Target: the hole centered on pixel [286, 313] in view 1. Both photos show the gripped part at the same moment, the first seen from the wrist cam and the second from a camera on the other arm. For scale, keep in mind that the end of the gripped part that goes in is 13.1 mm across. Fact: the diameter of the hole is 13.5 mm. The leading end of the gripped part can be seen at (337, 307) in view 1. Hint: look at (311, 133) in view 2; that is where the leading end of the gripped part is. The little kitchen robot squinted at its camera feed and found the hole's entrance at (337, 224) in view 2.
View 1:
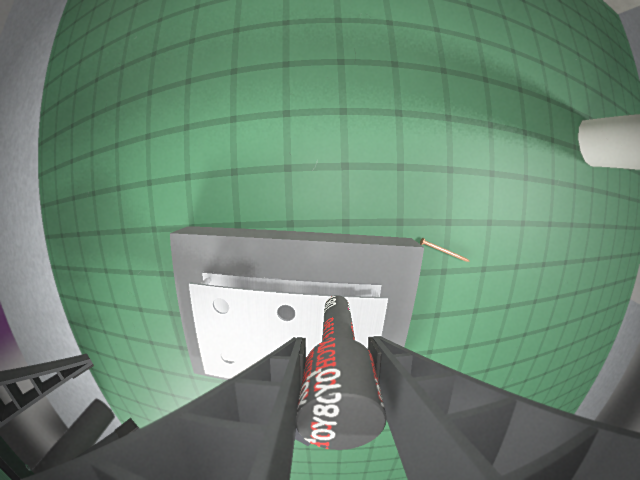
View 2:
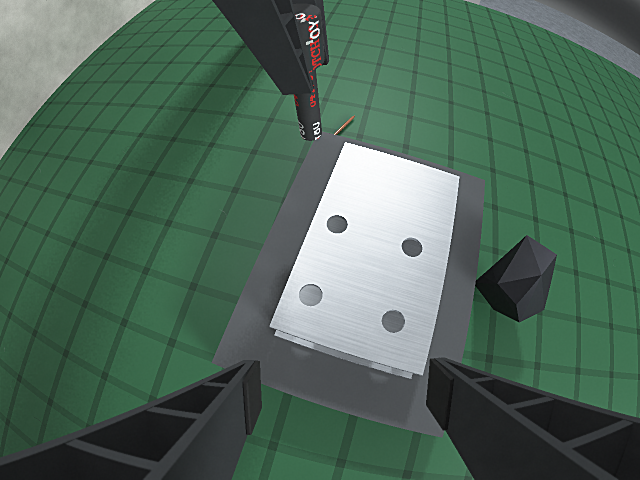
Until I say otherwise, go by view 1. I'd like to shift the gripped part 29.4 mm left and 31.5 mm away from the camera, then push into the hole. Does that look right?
No. Swing the gripped part's rear end 5 degrees away from the camera, pivoting on its tip. Then make that move, and slide it straight in.
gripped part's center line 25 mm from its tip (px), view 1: (338, 329)
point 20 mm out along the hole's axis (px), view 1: (281, 328)
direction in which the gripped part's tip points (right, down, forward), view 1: [0.05, -0.16, 0.99]
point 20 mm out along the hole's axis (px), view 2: (338, 206)
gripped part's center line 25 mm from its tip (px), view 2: (306, 101)
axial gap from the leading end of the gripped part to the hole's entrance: 39.7 mm
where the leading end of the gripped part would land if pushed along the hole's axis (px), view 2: (311, 174)
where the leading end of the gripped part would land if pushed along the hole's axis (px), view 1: (335, 278)
